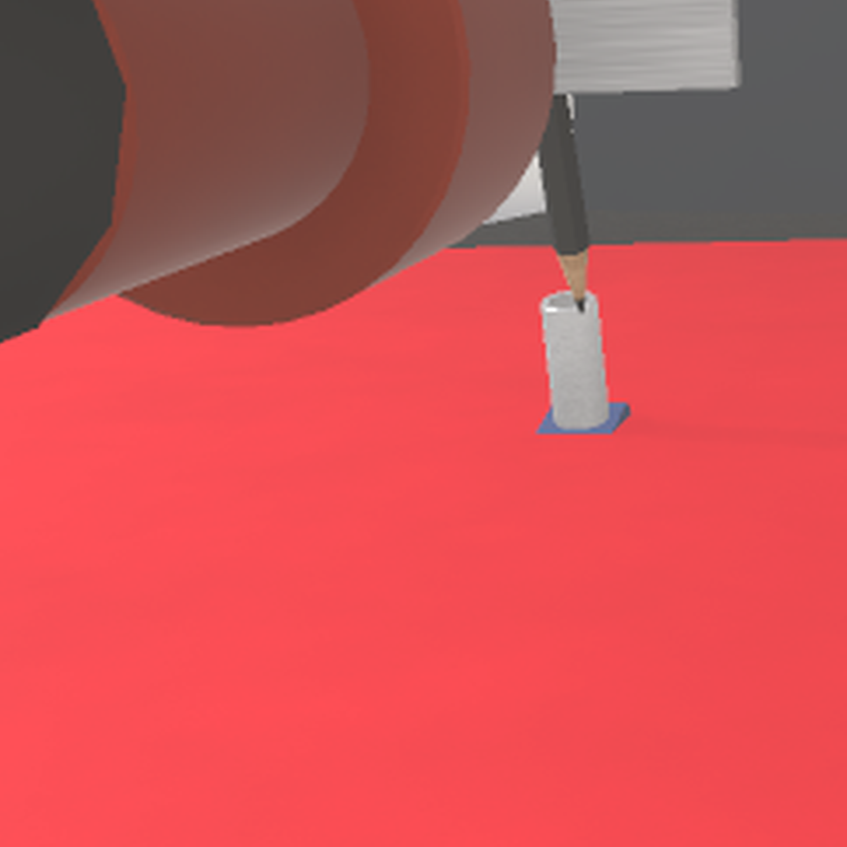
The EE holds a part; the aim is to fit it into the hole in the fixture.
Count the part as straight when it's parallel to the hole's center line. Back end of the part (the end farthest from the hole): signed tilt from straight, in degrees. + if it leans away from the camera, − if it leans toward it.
-7°
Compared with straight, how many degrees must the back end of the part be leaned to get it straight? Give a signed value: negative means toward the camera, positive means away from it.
+7°
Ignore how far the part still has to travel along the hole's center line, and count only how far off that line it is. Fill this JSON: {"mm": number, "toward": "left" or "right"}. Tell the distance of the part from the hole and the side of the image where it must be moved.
{"mm": 2.7, "toward": "left"}
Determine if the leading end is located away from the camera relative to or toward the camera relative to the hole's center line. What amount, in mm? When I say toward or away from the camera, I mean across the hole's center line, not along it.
Can't tell exactly from this view: probably between 18.0 mm toward and 7.0 mm toward. A closer look or another angle would help.
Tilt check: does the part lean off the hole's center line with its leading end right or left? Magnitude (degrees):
Right, 2°
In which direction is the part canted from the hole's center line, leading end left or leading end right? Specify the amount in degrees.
Right, 2°
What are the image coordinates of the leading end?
[581, 312]
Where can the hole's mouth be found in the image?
[568, 300]
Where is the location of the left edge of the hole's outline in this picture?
[549, 302]
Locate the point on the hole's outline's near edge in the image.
[569, 307]
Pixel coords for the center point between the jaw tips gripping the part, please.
[539, 24]
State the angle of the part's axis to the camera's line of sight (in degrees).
62°
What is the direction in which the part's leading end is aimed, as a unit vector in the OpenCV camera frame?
[0.09, 0.87, 0.48]
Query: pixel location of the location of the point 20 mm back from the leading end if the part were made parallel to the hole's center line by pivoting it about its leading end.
[572, 229]
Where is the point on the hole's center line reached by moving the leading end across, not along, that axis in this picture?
[568, 293]
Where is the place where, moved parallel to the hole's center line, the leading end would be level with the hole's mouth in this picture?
[582, 319]
